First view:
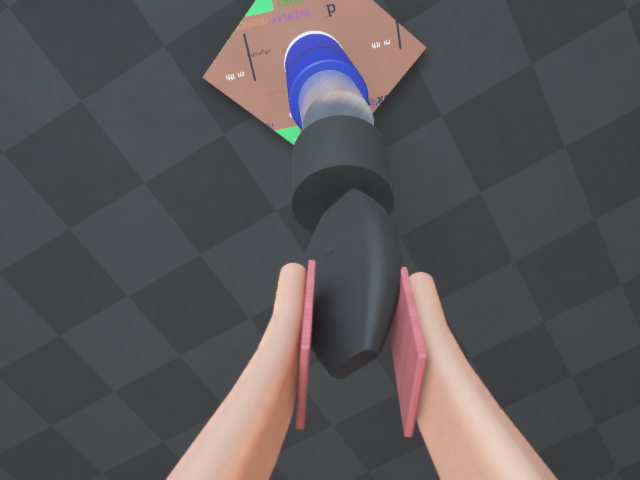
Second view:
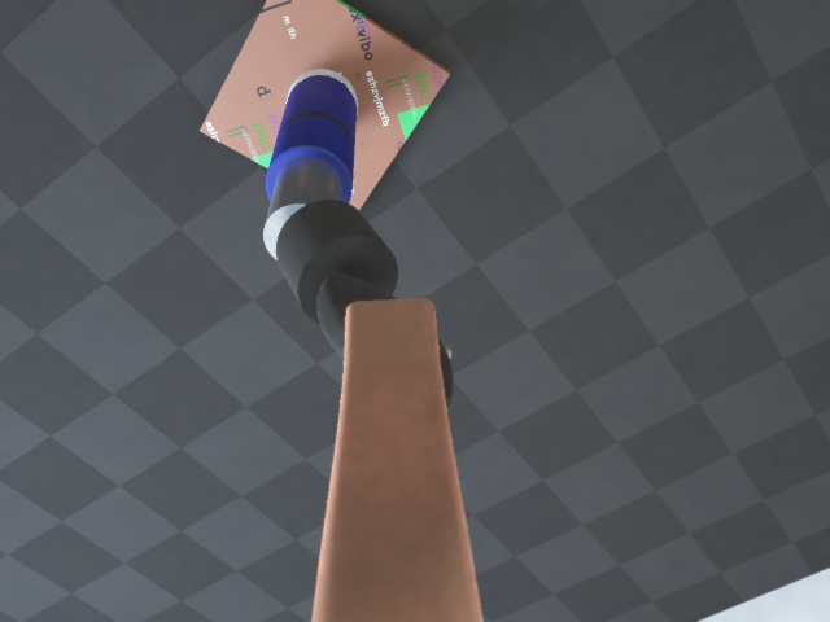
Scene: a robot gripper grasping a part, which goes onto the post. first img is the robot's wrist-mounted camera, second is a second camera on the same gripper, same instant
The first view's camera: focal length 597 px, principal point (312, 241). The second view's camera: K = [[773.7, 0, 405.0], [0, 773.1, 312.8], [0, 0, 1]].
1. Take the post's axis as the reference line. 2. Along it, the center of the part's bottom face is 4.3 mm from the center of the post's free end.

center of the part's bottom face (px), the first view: (339, 153)
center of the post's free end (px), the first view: (338, 126)
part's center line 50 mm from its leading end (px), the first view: (349, 308)
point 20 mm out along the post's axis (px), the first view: (347, 149)
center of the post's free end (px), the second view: (300, 237)
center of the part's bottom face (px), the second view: (323, 243)
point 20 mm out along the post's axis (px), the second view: (294, 279)
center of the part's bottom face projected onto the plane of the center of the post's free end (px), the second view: (324, 235)
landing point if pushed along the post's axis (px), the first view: (337, 148)
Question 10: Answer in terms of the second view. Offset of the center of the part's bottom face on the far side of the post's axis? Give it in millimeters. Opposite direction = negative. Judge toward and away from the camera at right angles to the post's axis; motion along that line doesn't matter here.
-1.5
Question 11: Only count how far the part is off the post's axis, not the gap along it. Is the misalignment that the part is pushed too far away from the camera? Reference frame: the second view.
No
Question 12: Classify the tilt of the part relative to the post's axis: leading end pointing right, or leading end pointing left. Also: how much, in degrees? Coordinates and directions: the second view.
left, 20°
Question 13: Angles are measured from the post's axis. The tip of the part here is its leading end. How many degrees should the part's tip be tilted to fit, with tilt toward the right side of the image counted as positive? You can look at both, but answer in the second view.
20°
